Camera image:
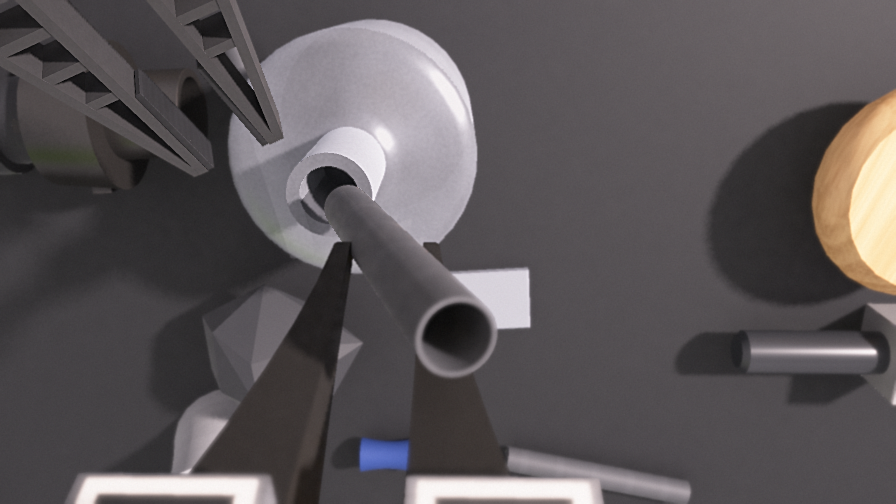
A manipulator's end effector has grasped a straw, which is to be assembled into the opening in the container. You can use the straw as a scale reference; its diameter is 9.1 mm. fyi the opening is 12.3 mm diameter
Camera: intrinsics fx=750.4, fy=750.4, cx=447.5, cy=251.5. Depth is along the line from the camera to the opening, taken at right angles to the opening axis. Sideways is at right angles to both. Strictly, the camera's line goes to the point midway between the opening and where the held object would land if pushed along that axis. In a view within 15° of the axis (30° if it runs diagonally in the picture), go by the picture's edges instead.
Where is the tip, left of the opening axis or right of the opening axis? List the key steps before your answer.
Tip at (347, 208), opening at (329, 195)
Gap along the axis ≈ 8.3 mm
Pushed straight in, it lands at (352, 197)
Its miss has a component of 21.6 px right
Scale that way ≈ 4.93 px/mm
Offset = 21.6 / 4.93 = 4.4 mm
Answer: Right
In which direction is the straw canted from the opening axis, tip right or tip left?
Left
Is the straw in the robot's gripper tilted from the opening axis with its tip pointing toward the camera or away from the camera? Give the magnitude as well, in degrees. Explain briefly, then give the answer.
Tip at (347, 208)
50 mm back along its center line: (409, 280)
If it were straight, that would be at (297, 310)
The difference has a component of 71.2 px toward the camera
At about 6.98 px/mm, that's 71.2 / 6.98 = 10.2 mm
Its back end leans asin(10.2 / 50) = 12° that way, so its tip points away from the camera
Answer: Away, 12°
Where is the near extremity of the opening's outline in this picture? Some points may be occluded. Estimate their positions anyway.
(343, 170)
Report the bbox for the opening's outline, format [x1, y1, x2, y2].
[299, 166, 359, 224]
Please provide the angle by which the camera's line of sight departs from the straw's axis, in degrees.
15°
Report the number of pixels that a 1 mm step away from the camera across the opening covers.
4.6
